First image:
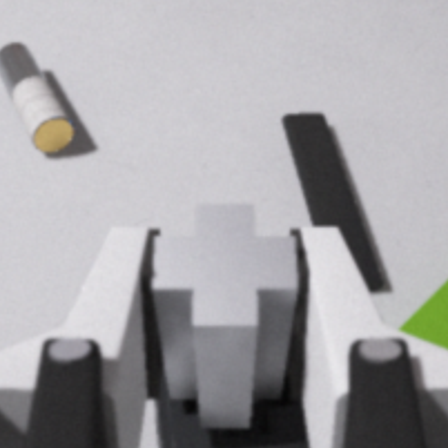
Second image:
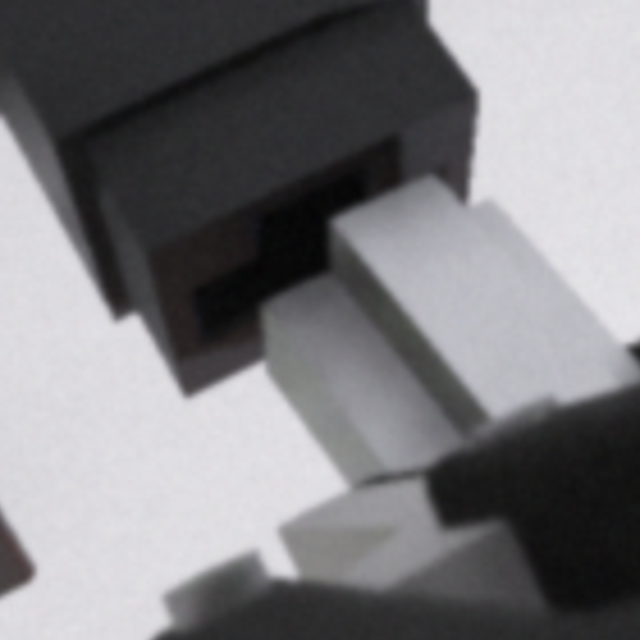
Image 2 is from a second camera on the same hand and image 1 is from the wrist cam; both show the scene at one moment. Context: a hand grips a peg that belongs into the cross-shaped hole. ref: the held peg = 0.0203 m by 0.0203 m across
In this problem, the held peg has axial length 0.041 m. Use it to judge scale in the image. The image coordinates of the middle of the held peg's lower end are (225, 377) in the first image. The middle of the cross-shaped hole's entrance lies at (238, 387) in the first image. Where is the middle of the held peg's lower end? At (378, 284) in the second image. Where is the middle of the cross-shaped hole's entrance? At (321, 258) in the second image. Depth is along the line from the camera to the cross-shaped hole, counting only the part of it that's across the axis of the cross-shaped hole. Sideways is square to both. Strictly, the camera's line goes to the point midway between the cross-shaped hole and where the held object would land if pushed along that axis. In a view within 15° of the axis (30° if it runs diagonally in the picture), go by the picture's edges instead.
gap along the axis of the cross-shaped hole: 4 mm
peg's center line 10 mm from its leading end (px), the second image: (452, 375)
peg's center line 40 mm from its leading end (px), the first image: (225, 265)
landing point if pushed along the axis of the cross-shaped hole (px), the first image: (224, 388)

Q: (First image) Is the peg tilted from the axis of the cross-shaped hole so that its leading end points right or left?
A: right

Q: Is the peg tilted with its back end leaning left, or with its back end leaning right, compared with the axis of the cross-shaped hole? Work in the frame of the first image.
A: left

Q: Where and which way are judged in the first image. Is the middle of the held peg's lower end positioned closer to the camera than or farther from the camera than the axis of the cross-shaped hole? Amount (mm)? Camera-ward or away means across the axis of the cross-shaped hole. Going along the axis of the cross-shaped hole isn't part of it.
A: closer, 1 mm
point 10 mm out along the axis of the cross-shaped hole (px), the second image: (385, 362)
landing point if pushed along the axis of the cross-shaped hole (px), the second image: (352, 243)

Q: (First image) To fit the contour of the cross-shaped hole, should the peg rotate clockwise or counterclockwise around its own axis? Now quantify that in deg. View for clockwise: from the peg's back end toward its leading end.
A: counterclockwise, 8°
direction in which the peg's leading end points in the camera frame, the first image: [0.00, 0.59, 0.81]

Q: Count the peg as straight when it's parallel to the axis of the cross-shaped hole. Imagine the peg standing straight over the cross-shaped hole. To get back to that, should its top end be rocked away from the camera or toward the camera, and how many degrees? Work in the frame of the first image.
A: Away from the camera, 10 degrees.
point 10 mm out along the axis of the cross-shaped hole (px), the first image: (241, 358)
